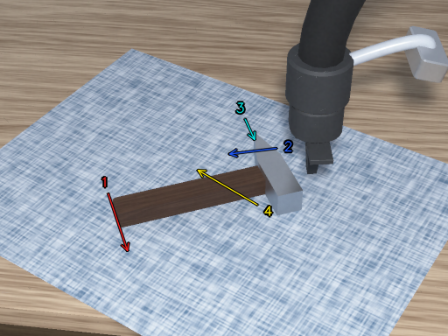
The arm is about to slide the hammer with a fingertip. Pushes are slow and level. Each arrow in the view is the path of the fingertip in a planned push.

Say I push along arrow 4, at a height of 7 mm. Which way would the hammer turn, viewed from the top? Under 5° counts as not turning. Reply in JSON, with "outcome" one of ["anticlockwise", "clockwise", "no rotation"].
{"outcome": "clockwise"}

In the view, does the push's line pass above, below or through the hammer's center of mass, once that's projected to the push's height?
Below it

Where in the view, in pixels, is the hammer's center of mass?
(267, 178)

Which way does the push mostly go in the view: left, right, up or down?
left

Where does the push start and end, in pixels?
From (257, 204) to (198, 170)
